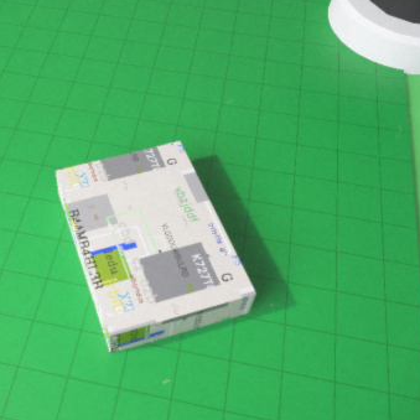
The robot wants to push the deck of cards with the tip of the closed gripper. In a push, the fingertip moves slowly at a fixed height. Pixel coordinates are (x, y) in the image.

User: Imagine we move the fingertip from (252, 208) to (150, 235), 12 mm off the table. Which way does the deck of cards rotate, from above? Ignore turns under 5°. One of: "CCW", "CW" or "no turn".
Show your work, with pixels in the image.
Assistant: In the image, it goes mostly left.
The center of mass is at (148, 238).
The push's line passes through the center of mass.
Pushing left, through the center of mass, slides it with almost no turn.
Answer: no turn
